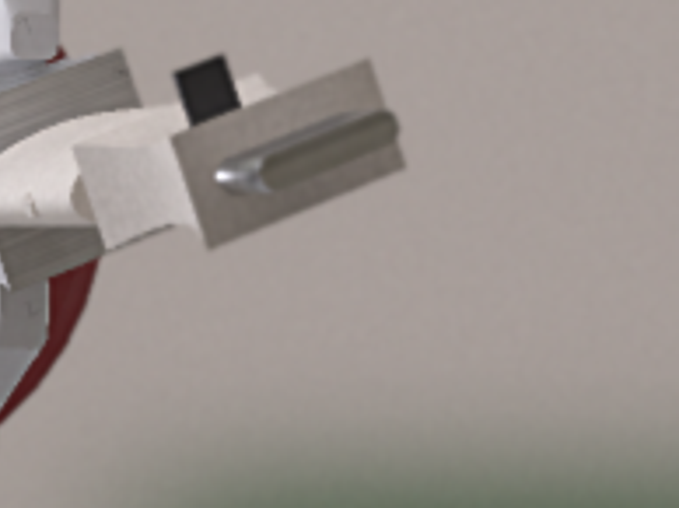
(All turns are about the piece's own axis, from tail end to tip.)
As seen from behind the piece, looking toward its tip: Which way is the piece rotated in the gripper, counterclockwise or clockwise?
Clockwise
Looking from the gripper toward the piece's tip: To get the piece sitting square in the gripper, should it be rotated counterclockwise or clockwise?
Counterclockwise
